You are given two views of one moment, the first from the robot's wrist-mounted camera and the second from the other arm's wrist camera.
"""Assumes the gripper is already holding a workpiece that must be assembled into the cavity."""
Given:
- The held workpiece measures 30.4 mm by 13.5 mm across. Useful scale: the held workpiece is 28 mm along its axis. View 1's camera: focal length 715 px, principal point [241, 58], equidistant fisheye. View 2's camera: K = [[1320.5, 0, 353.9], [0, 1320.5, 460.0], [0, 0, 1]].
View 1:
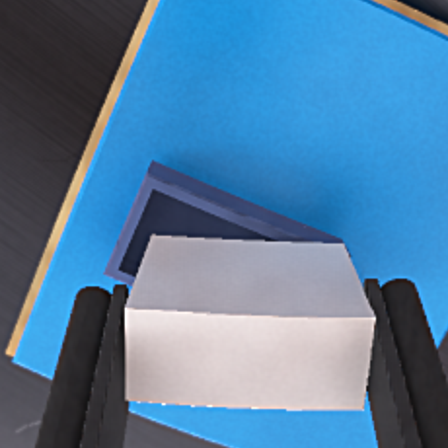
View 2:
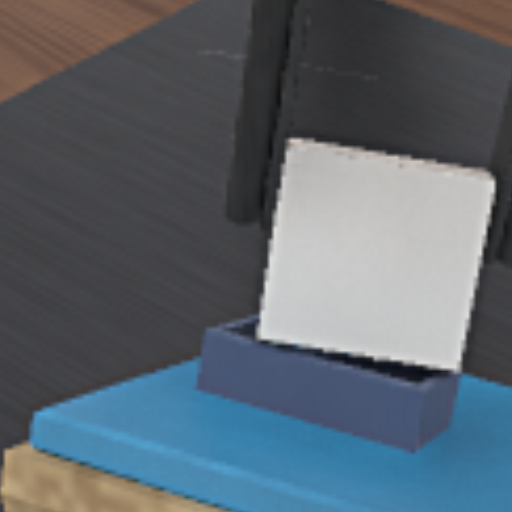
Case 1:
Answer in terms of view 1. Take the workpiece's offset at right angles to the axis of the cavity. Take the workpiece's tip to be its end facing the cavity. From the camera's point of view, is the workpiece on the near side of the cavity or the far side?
The far side.
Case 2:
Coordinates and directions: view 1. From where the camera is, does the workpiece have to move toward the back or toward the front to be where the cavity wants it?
front
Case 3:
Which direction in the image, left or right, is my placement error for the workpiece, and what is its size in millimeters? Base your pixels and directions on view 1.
Right, 2.9 mm
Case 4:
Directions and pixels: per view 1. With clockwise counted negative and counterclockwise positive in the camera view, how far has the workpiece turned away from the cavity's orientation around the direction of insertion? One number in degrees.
+21°
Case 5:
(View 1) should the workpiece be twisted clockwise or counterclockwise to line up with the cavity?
clockwise
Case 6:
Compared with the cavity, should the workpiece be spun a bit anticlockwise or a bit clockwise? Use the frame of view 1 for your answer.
clockwise
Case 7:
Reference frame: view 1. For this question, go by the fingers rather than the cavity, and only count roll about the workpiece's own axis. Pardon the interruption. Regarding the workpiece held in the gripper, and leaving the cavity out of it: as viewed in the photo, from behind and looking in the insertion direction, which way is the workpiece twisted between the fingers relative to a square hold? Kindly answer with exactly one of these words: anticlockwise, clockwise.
clockwise
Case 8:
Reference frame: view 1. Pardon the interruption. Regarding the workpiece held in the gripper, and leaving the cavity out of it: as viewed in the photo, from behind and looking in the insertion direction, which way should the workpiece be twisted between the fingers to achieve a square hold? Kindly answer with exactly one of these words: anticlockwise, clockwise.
anticlockwise
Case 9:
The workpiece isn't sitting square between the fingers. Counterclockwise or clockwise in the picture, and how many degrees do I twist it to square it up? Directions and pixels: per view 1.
Counterclockwise, 4°
